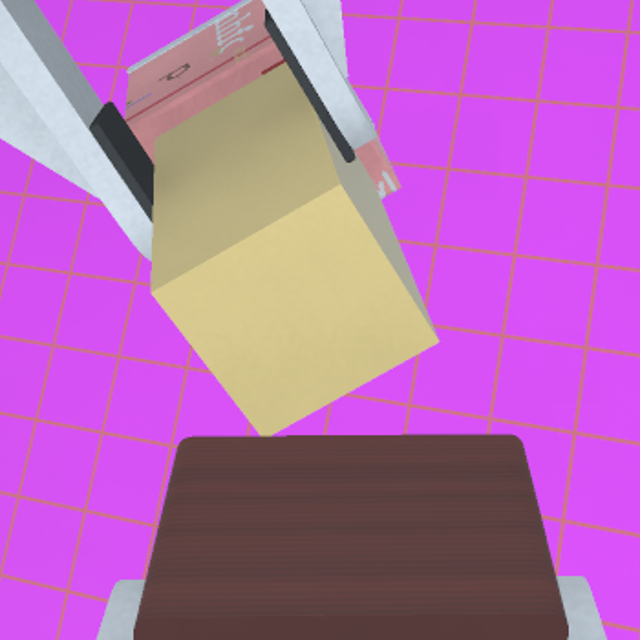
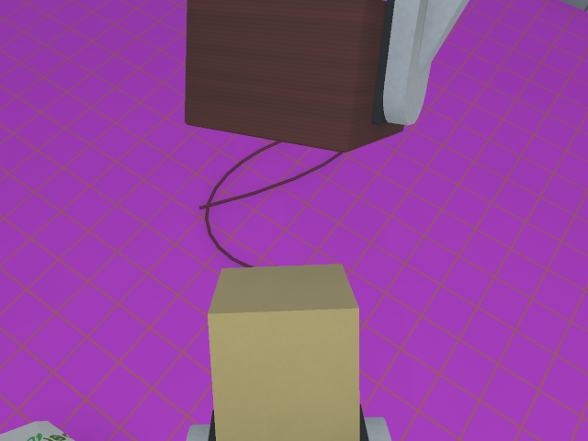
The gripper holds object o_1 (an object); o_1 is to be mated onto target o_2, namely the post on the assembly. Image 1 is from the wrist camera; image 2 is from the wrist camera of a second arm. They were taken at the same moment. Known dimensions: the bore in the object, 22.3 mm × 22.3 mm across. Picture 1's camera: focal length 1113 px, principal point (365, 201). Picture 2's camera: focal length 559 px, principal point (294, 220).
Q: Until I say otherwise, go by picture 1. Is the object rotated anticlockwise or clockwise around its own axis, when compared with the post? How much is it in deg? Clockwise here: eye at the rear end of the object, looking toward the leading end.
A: 29 degrees clockwise
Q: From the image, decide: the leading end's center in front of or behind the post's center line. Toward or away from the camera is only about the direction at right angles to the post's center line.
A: behind
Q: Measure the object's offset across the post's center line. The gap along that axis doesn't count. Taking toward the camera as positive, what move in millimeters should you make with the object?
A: 11.3 mm
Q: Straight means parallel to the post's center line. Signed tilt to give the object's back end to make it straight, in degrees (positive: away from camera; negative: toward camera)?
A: +3°
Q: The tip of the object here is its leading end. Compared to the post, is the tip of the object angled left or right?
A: Right.
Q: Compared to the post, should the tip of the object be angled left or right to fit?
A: Left.
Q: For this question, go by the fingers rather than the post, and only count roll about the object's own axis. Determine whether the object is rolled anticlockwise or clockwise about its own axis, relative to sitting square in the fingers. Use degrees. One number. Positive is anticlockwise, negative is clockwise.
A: 0
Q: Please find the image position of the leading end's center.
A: (351, 571)
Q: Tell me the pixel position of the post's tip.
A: (300, 318)
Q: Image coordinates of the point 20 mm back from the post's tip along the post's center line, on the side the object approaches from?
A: (324, 436)
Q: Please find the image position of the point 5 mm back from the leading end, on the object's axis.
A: (351, 612)
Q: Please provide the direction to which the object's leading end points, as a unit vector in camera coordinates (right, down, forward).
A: [-0.02, -0.39, 0.92]
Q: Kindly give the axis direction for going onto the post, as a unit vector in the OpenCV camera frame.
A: [-0.16, -0.42, 0.89]
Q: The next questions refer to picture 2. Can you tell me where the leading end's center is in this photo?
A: (300, 128)
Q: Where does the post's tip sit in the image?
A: (282, 285)
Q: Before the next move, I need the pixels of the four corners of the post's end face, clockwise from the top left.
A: (221, 268), (341, 263), (359, 308), (207, 314)
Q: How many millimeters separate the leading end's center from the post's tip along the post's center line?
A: 24.7 mm
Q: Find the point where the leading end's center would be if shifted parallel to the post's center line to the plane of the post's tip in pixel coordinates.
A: (303, 265)
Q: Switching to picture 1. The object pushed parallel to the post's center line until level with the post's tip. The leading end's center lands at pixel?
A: (317, 406)
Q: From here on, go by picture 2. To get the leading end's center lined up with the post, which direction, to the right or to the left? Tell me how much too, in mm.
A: 3.7 mm left
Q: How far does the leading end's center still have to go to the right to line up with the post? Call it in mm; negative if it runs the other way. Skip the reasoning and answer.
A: -3.7
